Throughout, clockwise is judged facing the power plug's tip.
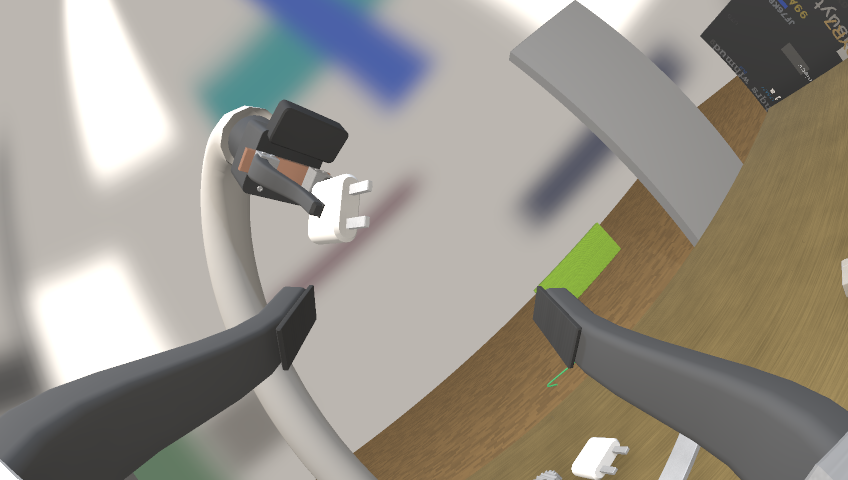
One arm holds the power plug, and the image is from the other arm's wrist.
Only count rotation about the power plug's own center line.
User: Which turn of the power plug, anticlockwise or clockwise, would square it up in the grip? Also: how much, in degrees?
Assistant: 0.0 deg
